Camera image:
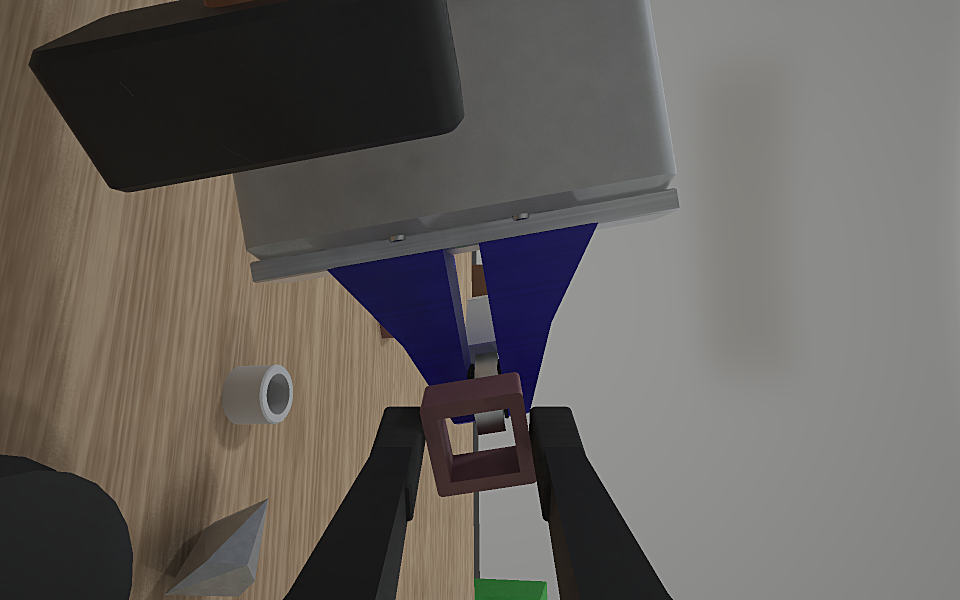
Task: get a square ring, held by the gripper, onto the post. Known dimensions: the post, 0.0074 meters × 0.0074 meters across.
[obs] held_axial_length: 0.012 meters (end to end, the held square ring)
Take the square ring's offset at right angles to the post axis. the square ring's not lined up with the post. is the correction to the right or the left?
to the right

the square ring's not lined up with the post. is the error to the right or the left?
to the left

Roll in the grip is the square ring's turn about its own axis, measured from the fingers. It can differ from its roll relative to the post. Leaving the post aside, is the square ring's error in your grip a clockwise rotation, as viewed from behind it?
No

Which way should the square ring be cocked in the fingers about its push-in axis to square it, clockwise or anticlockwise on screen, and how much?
clockwise, 10°

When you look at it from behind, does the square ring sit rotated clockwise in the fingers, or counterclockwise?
counterclockwise

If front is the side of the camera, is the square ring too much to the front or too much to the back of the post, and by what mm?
Too much to the front, 1 mm.

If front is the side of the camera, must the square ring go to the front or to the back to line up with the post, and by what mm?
To the back, 1 mm.
